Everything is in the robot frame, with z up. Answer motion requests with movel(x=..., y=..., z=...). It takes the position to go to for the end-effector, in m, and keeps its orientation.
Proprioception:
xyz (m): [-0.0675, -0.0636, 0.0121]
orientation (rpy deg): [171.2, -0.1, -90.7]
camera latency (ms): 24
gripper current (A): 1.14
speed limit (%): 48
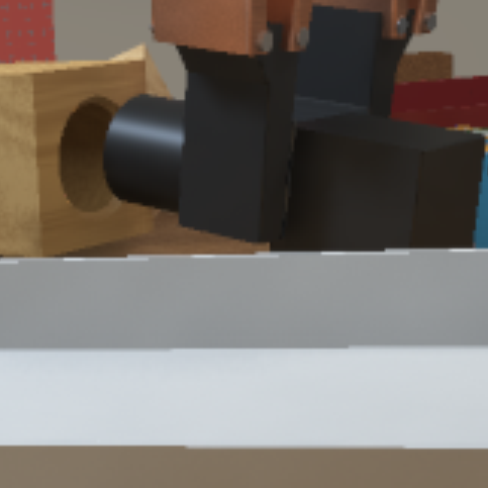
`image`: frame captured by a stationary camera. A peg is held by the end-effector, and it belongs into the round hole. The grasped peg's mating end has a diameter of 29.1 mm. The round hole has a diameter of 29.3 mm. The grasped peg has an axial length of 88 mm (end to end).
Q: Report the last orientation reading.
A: [171.2, -0.1, -90.7]
